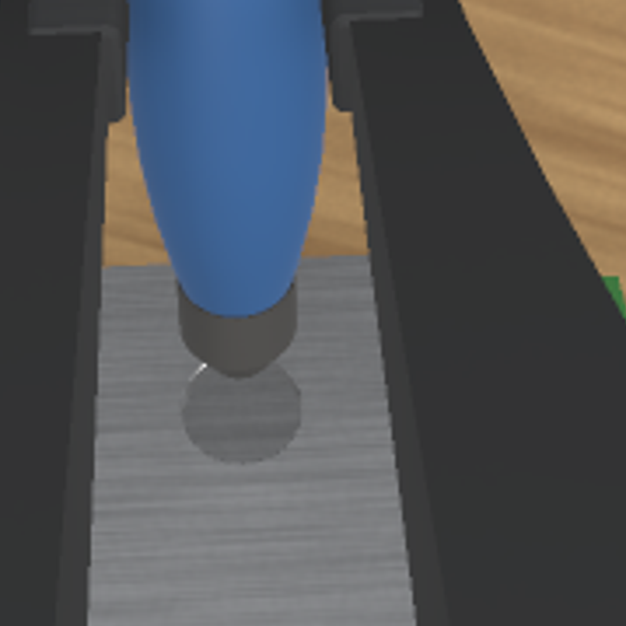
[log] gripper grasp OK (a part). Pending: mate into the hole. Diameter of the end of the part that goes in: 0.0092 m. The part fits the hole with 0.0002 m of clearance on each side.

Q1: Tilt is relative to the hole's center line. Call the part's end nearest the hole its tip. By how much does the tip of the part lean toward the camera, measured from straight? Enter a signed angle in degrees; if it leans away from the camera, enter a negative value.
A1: 5°
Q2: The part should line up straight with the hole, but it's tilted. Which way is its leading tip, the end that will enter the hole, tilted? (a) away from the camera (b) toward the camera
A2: b
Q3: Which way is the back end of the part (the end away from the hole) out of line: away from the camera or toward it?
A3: Away from the camera
